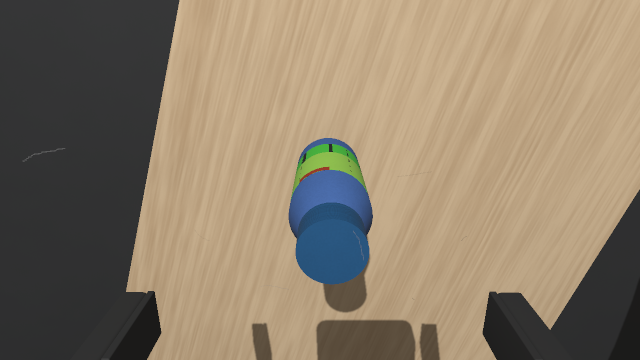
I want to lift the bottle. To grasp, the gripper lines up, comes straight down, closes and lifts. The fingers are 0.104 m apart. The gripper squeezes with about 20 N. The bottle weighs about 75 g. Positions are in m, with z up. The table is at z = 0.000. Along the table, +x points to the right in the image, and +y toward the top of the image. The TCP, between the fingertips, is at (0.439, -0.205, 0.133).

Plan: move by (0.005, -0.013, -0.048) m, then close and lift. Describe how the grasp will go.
It slips out as the fingers close.

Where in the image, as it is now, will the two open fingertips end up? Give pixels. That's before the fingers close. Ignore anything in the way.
(215, 264) and (448, 264)

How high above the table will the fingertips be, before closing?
0.084 m

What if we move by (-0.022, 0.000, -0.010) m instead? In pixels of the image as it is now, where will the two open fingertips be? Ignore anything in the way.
(104, 292) and (407, 293)

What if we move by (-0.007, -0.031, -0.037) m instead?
(186, 315) and (426, 315)

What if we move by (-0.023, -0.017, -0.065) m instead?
(168, 253) and (381, 253)

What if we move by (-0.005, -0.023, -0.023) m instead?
(178, 321) and (442, 321)
